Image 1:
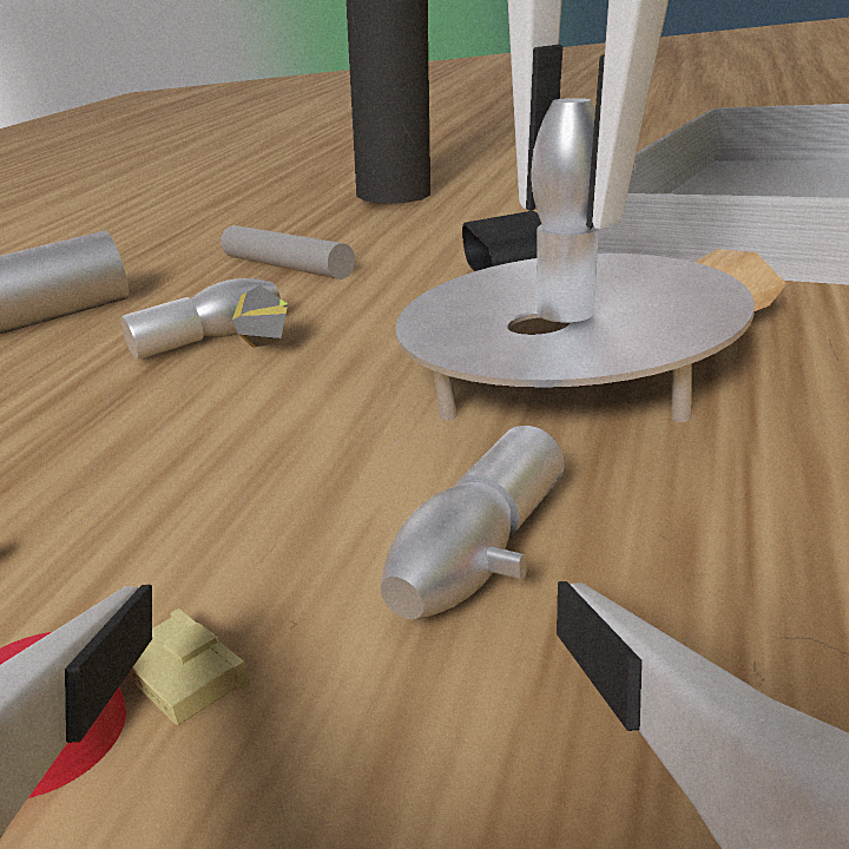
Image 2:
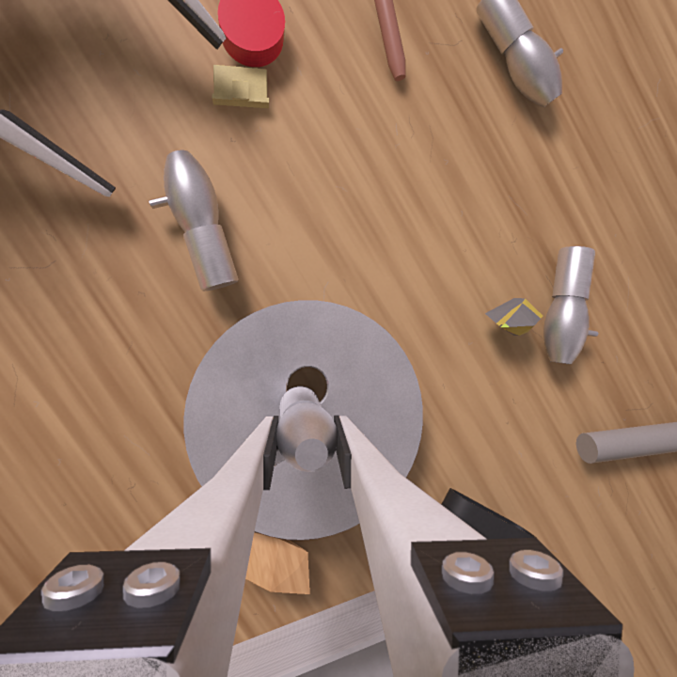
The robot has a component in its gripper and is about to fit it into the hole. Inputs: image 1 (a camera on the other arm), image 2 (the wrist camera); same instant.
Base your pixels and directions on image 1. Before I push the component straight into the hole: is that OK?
No. Swing the component's back end 4.7 deg to the left, pivoting on its tip. Shift the component 0.8 cm to the left and 0.3 cm nearer to the camera. Then guide it straight in.
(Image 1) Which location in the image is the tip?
(565, 313)
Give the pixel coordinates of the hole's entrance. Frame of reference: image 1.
(538, 322)
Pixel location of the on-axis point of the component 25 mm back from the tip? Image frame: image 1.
(567, 225)
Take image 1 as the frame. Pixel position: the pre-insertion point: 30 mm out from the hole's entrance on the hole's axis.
(530, 216)
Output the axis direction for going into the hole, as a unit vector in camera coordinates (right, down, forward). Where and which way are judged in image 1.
[0.12, 0.89, 0.45]
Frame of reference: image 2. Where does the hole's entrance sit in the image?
(307, 387)
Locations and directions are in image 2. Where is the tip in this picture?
(299, 405)
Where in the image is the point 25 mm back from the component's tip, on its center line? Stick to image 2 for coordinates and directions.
(303, 422)
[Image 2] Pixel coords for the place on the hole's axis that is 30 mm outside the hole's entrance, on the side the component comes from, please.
(317, 398)
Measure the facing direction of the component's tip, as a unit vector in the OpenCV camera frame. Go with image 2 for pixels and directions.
[-0.15, -0.10, 0.98]
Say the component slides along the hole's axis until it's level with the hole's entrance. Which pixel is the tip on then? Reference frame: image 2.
(299, 405)
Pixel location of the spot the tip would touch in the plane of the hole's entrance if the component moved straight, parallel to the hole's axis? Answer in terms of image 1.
(565, 316)
